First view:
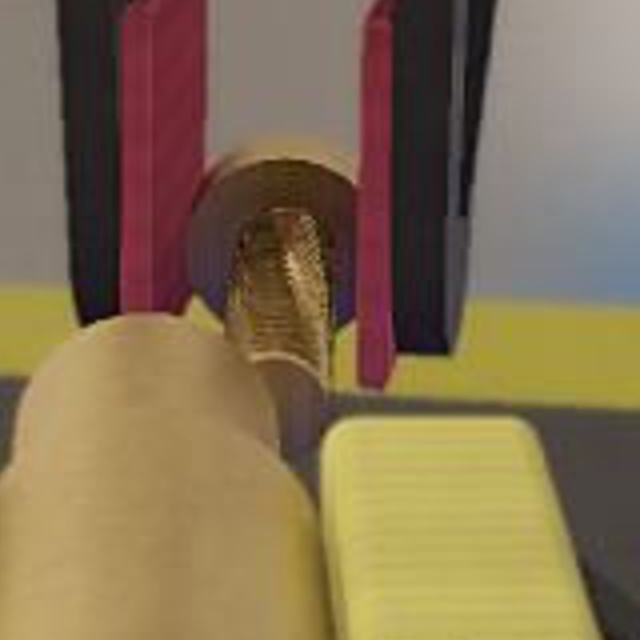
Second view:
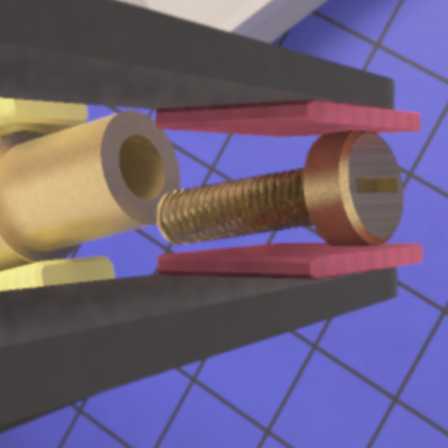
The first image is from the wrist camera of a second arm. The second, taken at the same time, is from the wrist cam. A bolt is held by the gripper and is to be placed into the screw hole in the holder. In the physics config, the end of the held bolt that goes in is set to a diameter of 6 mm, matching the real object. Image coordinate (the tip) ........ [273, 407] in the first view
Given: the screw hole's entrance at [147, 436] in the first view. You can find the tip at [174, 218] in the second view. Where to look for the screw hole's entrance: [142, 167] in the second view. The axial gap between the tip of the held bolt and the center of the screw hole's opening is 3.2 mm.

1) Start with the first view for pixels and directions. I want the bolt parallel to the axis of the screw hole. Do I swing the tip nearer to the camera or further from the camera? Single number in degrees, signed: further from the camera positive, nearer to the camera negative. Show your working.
Tip at [273, 407]
20 mm back along its center line: [285, 258]
If it were straight, that would be at [259, 274]
The difference has a component of 14.9 px nearer to the camera
At about 16.8 px/mm, that's 14.9 / 16.8 = 0.9 mm
Its back end leans asin(0.9 / 20) = 3° that way, so its tip points further from the camera
Final answer: -3
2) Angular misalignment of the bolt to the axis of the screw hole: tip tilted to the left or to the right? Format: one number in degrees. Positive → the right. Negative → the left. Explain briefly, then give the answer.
Tip at [273, 407]
20 mm back along its center line: [285, 258]
If it were straight, that would be at [259, 274]
The difference has a component of 26.1 px to the right
At about 17.77 px/mm, that's 26.1 / 17.77 = 1.5 mm
Its back end leans asin(1.5 / 20) = 4° that way, so its tip points to the left
Final answer: -4
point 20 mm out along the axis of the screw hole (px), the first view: [146, 297]
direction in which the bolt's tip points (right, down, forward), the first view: [-0.02, 0.32, -0.95]
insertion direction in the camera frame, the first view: [0.05, 0.27, -0.96]
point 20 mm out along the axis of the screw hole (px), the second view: [294, 123]
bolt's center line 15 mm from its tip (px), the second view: [288, 199]
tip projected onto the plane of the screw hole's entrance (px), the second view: [151, 224]
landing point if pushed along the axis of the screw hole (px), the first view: [276, 431]
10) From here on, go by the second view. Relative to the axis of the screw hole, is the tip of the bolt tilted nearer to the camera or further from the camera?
further
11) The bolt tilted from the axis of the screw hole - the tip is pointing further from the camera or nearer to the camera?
further
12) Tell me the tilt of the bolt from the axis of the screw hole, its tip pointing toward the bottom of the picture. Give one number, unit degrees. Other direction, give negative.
-4
